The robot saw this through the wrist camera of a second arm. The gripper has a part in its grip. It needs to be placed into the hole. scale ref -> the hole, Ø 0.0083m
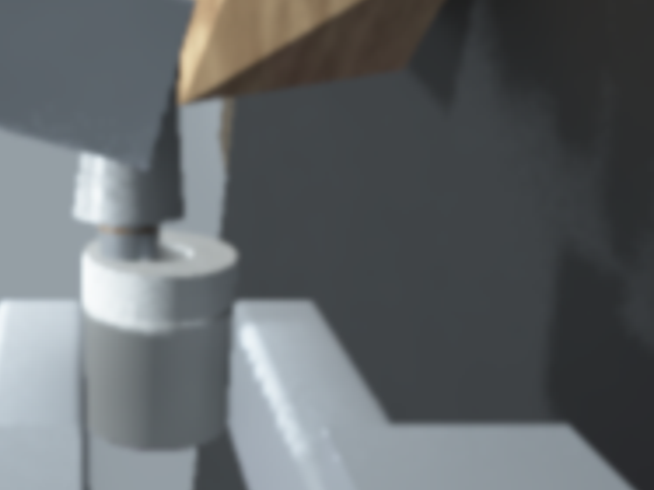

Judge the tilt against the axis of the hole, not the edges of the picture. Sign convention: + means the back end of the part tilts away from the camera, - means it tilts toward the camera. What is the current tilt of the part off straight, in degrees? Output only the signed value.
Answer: +7

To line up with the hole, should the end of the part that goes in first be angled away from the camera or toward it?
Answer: away

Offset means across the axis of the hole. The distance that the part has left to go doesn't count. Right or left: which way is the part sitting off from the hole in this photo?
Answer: left

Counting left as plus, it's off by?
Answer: 3.8 mm

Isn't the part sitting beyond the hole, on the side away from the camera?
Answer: No
